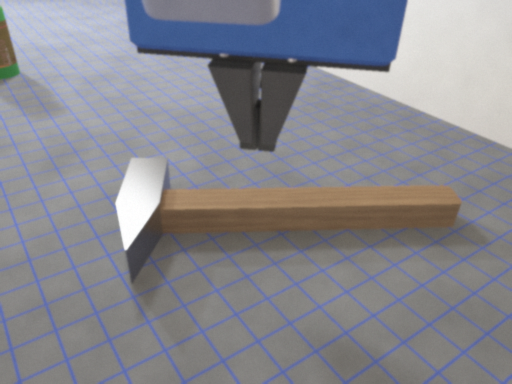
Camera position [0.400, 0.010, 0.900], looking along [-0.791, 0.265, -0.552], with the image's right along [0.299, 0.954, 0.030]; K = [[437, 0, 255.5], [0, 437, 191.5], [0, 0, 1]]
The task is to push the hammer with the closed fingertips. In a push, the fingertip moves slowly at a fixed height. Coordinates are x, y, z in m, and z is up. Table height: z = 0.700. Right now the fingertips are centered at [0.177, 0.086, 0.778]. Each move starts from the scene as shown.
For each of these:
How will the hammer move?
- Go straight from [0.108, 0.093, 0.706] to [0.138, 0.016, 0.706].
It slides, and turns clockwise by about 15° (seen from above).
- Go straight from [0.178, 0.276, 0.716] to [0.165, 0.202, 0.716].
It slides along with almost no turn.
